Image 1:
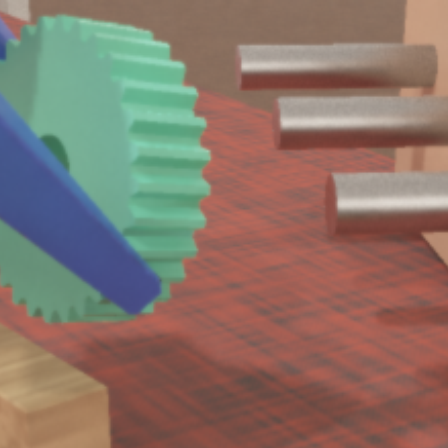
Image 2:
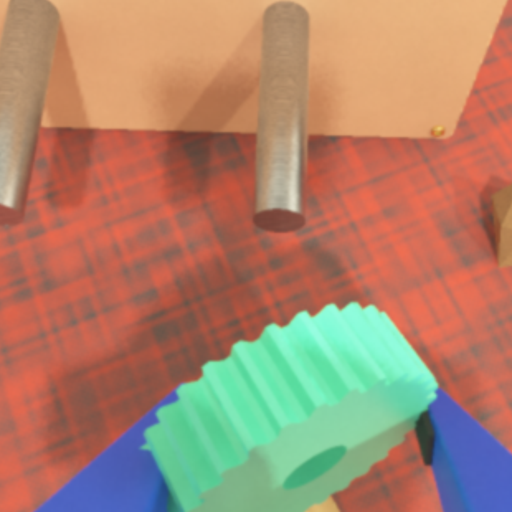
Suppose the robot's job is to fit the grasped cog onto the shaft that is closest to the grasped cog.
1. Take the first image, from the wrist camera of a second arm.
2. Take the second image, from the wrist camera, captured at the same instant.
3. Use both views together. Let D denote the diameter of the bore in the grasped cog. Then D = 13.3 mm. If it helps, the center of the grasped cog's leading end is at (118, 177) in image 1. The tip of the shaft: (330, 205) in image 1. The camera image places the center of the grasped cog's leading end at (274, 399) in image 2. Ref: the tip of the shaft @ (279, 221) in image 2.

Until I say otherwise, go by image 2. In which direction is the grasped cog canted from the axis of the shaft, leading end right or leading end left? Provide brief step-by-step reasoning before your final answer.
Leading end at (274, 399)
10 mm back along its center line: (300, 443)
If it were straight, that would be at (272, 453)
The difference has a component of 27.7 px right
At about 5.5 px/mm, that's 27.7 / 5.5 = 5.0 mm
Its back end leans asin(5.0 / 10) = 30° that way, so its leading end points left
=> Left
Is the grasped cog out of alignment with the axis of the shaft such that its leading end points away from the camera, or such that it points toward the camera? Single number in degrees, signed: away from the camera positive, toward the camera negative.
16
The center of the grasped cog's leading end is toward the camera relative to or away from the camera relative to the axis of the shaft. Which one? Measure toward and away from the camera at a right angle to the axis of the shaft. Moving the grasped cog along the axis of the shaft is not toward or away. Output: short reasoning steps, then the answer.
Image 2: leading end at (274, 399), shaft at (279, 221)
Image 1: leading end at (118, 177), shaft at (330, 205)
Let g be the gap along the axis, d the offset away from image 2's camera, and s the offset to the right in image 2
s ≈ 0.3 mm
In image 2 it looks 33.2 mm out along the axis: 0.89 g + 0.45 d = 33.2
In image 1 it looks -6.1 mm across the axis (down is positive): 0.94 d + 0.34 s = -6.1
Solving: g = 40.6 mm, d = -6.6 mm
=> Toward
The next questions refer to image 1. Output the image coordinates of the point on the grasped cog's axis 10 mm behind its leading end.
(73, 174)
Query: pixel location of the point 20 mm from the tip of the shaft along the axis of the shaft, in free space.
(228, 208)
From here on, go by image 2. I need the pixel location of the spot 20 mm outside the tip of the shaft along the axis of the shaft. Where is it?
(276, 307)
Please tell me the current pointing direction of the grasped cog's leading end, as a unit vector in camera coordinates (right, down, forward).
[-0.51, -0.73, 0.46]
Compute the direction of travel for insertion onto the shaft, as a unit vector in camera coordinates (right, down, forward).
[0.01, -0.95, 0.32]
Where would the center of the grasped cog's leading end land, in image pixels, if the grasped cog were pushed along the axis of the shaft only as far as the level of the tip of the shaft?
(281, 206)
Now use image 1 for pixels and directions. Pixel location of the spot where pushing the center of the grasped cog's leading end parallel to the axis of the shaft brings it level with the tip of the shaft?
(333, 171)
